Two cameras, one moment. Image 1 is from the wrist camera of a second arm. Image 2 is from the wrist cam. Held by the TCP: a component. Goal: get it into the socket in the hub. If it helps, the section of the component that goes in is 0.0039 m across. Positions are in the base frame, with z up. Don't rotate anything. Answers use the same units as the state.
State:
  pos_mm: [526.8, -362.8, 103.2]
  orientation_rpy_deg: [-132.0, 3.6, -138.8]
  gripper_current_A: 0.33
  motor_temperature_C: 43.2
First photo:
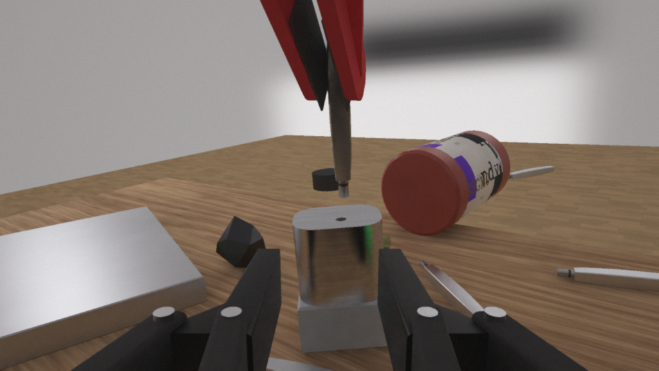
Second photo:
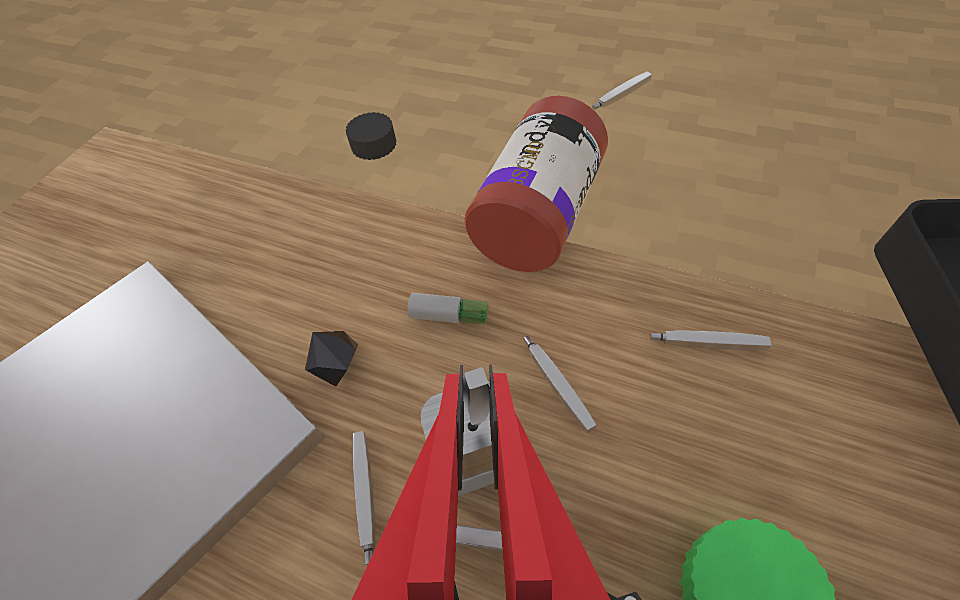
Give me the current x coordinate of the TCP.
526.8 mm
